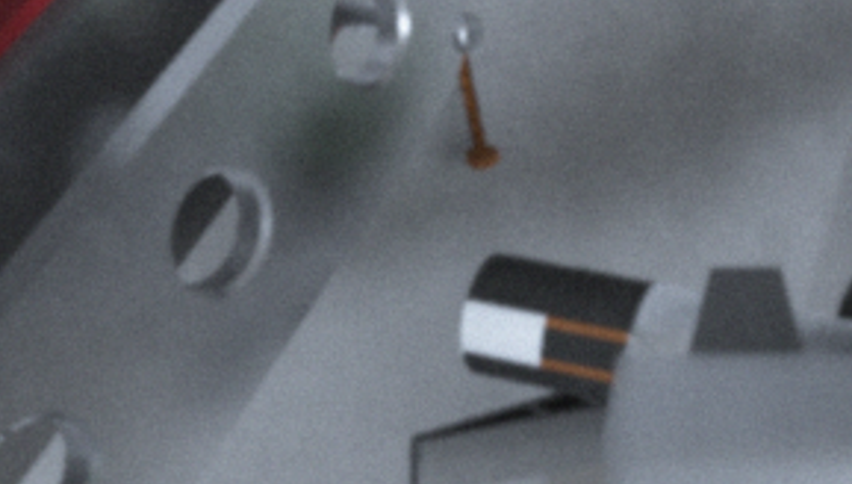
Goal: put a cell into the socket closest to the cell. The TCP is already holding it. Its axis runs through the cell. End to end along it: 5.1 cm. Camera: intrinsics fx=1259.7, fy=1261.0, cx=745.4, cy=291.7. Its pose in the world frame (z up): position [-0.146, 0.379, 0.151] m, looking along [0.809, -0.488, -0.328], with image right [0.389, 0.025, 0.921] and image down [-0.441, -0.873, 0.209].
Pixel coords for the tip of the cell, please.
(486, 312)
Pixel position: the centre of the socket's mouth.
(223, 232)
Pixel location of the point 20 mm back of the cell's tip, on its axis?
(651, 346)
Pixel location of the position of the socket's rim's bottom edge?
(207, 291)
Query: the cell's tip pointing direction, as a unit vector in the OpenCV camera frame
[-0.96, -0.19, 0.19]
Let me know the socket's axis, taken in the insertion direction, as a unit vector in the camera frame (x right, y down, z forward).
[-0.92, -0.21, 0.33]
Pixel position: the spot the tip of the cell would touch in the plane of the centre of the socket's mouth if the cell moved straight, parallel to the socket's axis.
(216, 244)
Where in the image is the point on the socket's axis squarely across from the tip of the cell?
(492, 299)
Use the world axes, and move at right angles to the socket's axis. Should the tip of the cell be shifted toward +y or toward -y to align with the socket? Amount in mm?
+y, 0.9 mm
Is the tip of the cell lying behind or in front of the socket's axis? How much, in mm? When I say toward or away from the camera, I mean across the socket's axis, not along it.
in front, 0.7 mm
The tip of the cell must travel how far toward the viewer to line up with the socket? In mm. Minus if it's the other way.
-0.7
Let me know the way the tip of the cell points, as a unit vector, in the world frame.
[-0.14, 0.05, -0.99]
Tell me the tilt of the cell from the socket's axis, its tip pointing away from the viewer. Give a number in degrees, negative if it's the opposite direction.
-8
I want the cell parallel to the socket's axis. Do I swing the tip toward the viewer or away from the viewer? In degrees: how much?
away, 8°
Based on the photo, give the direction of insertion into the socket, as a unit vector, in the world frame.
[0.00, 0.00, -1.00]
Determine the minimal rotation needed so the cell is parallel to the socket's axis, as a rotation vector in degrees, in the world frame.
[-3, -8, 0]
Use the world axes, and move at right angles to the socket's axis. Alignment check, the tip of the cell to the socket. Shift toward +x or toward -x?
+x
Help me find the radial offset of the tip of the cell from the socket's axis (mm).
1.8 mm
